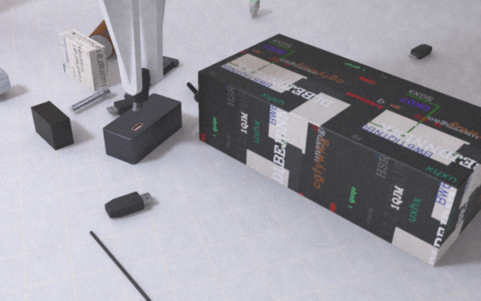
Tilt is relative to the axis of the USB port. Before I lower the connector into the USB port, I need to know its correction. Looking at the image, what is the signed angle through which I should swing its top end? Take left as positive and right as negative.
11°
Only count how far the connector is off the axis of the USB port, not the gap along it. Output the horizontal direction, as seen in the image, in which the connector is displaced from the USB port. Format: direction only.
right
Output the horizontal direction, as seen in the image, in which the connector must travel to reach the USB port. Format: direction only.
left
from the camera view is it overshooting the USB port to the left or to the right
to the right
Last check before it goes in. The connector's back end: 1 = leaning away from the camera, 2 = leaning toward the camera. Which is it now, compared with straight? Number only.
1
